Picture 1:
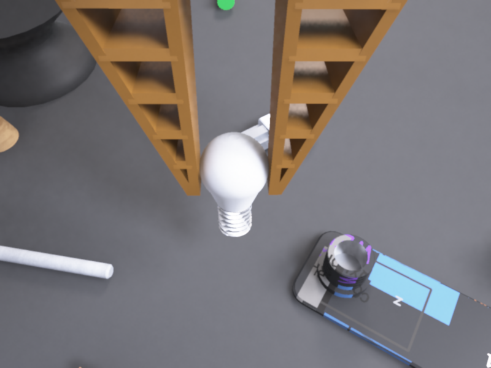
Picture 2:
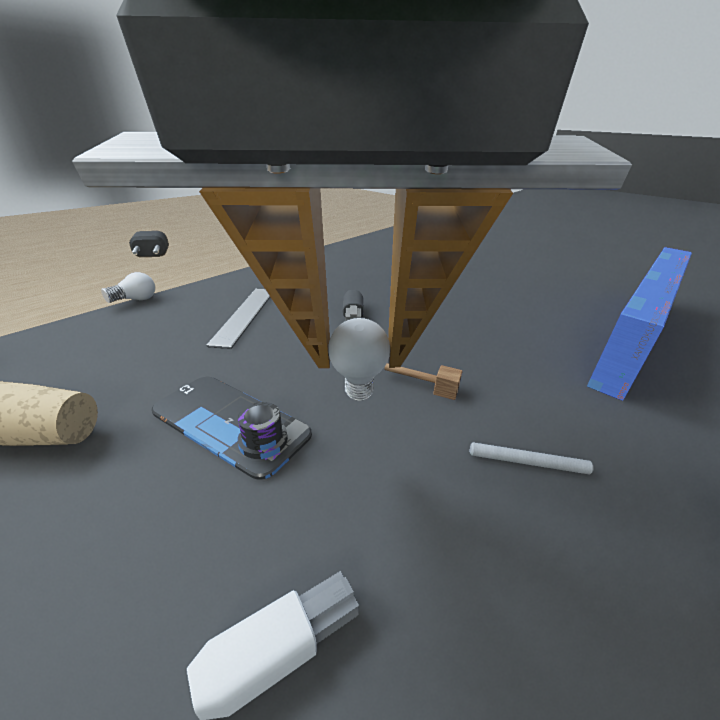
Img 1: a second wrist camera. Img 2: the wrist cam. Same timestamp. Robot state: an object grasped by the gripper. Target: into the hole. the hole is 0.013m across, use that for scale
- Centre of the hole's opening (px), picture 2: (259, 414)
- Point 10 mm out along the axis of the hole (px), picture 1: (356, 243)
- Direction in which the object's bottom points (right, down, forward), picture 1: [-0.01, 0.79, 0.61]
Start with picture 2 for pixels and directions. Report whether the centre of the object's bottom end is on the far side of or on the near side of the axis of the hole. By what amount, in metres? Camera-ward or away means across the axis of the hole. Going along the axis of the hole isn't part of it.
Near side, 0.011 m
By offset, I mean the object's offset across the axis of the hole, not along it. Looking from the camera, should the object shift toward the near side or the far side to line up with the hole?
Far side
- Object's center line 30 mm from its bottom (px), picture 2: (359, 341)
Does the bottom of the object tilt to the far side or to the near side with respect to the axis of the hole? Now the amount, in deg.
Far side, 17°
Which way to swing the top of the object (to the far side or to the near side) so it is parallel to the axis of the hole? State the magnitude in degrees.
Far side, 17°
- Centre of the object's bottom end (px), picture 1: (234, 226)
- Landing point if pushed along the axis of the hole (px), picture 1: (236, 249)
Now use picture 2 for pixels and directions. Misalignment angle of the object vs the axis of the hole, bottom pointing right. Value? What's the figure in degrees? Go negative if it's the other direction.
5
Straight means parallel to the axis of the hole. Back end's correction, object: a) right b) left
a
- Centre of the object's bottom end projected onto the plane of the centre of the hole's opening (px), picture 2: (358, 422)
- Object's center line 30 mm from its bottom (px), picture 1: (234, 156)
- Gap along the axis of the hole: 0.018 m
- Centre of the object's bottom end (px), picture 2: (359, 389)
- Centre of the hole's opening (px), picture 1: (351, 254)
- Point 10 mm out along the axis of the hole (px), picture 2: (256, 397)
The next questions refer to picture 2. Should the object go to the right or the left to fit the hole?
It should go to the left.
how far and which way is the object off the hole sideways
43 mm right
